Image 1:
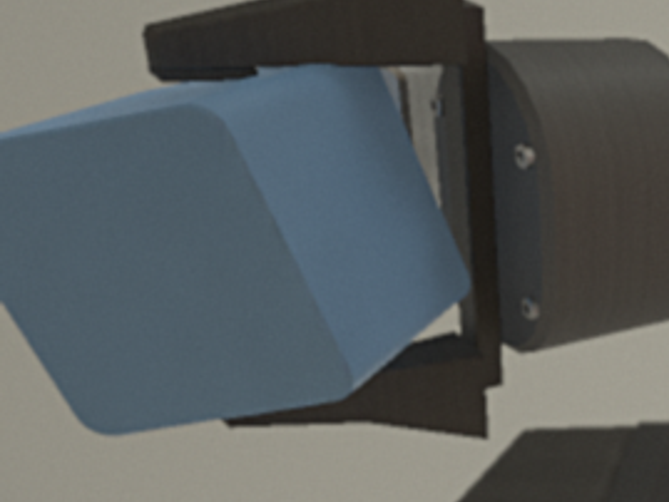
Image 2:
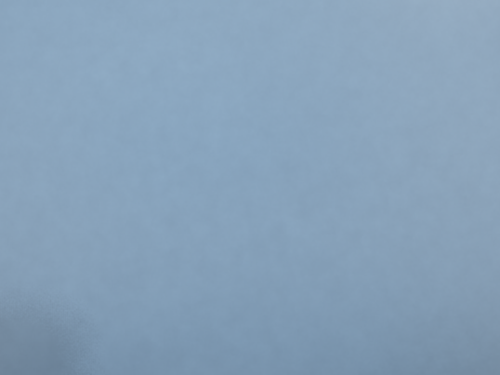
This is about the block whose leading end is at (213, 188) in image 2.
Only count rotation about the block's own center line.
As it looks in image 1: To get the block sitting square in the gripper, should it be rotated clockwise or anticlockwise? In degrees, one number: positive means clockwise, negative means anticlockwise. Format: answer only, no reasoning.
19
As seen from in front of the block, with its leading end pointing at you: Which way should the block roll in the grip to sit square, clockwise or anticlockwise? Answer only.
clockwise
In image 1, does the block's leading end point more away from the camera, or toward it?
toward
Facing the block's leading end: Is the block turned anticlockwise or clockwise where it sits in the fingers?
anticlockwise
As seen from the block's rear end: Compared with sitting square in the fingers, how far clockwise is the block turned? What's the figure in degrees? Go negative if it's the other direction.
19
